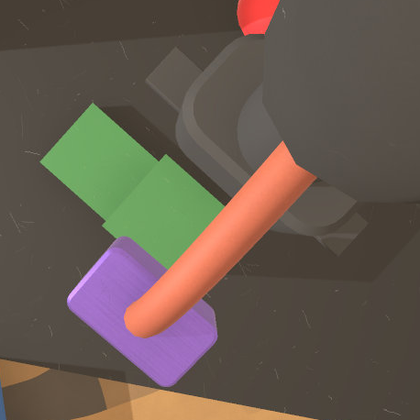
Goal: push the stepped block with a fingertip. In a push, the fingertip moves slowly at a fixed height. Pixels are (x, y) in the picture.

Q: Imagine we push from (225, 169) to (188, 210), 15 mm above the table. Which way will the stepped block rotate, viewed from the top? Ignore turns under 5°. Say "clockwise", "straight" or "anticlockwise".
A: clockwise
